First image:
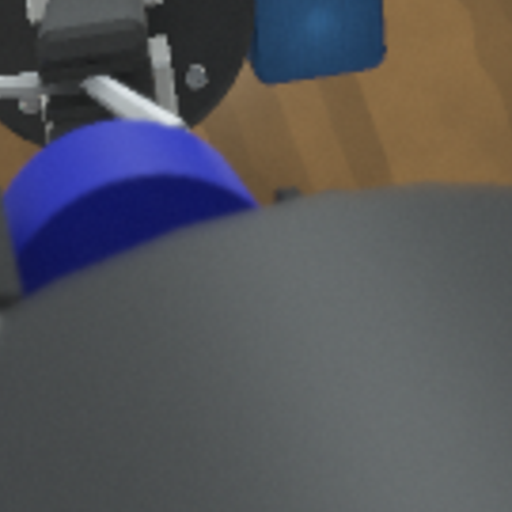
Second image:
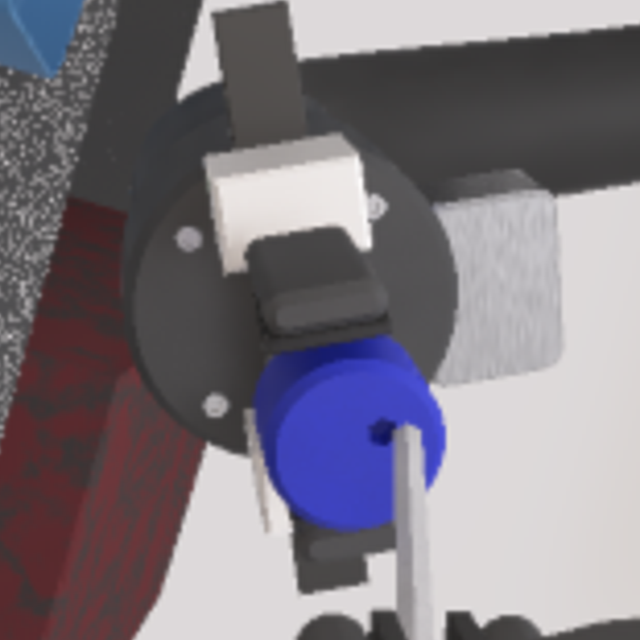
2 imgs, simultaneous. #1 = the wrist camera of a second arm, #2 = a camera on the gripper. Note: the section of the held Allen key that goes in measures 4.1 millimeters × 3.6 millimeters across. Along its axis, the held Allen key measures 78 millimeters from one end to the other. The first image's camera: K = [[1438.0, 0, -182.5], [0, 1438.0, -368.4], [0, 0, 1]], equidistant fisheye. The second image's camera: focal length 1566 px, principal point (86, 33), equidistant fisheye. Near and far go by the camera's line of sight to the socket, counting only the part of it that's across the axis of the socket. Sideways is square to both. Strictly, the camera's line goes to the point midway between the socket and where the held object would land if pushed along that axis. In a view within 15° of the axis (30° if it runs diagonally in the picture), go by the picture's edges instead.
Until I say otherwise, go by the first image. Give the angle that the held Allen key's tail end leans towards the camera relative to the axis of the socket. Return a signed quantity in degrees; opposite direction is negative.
-7.8
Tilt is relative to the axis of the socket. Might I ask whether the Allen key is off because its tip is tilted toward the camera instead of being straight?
Yes
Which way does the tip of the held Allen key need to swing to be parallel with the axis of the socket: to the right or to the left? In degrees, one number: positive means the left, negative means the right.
4.7
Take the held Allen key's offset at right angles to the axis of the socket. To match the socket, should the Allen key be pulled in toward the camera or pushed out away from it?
Pulled in
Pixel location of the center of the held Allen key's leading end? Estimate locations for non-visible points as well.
(175, 137)
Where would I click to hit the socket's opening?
(141, 201)
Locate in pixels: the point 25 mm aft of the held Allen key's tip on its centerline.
(141, 114)
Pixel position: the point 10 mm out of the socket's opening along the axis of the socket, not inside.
(127, 172)
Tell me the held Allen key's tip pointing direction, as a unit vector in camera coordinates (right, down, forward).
[-0.06, -0.22, -0.97]
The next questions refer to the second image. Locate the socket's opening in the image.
(382, 432)
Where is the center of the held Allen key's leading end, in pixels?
(407, 437)
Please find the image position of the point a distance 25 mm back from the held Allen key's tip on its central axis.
(410, 517)
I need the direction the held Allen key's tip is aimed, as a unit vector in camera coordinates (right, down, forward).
[0.18, -0.12, 0.98]
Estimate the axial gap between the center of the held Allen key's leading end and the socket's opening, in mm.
23.3
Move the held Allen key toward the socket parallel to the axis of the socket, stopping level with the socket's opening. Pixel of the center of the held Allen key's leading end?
(378, 382)
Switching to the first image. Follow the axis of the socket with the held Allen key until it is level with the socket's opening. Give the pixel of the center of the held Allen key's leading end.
(215, 198)
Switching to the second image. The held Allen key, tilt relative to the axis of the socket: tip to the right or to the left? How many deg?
8.6 deg right
